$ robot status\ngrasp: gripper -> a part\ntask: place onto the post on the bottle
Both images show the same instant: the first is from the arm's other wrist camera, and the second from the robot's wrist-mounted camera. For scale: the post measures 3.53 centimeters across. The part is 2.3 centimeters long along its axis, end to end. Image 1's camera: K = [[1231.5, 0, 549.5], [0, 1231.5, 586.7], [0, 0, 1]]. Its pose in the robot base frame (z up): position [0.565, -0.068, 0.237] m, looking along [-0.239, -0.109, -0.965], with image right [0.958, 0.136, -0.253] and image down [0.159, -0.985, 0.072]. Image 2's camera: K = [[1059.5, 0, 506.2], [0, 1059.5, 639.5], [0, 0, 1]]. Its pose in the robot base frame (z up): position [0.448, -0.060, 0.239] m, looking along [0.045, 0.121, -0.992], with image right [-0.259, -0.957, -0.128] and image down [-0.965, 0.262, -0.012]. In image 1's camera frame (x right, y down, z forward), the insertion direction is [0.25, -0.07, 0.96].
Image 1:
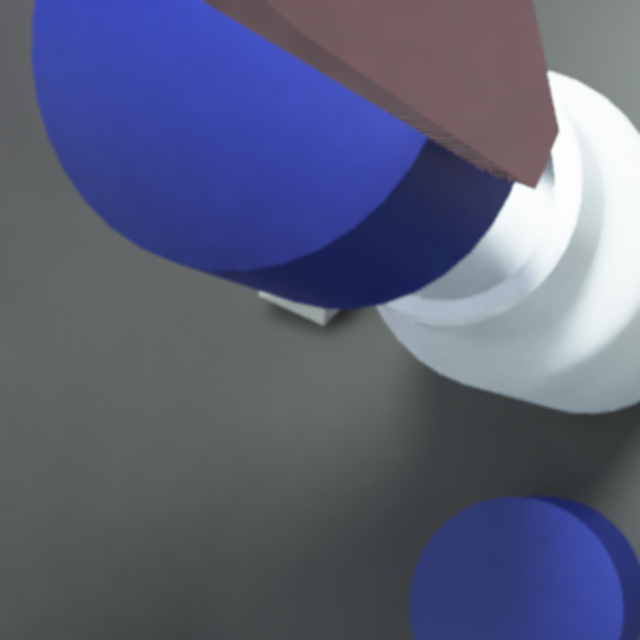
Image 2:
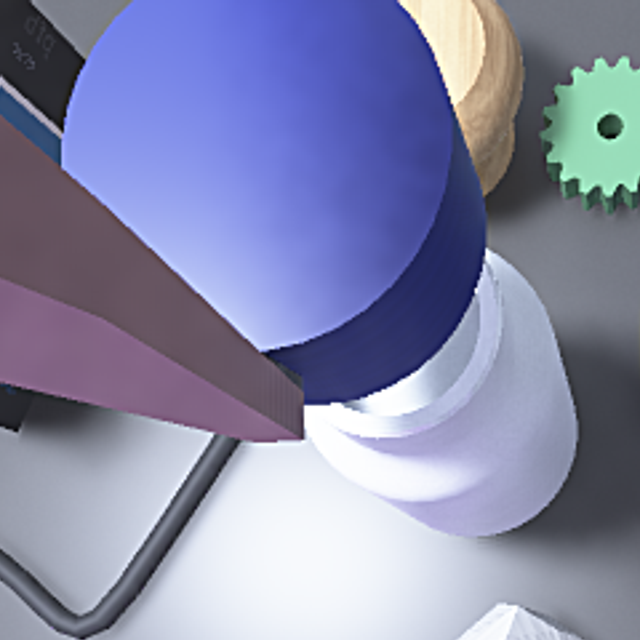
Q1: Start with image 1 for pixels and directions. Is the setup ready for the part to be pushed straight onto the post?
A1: Yes. It's lined up and straight, so guide it straight on.
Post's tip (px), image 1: [447, 187]
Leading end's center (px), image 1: [346, 113]
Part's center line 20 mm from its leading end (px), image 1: [254, 45]
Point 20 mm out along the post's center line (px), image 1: [388, 144]
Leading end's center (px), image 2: [322, 239]
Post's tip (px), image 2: [386, 320]
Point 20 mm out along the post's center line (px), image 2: [349, 273]
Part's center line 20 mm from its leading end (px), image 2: [263, 164]
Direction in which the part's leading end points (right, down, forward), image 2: [0.13, 0.01, 0.99]
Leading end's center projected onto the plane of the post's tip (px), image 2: [385, 320]
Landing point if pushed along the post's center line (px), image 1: [447, 186]
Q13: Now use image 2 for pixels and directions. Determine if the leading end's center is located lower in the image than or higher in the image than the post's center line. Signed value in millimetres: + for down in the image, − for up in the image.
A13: 0
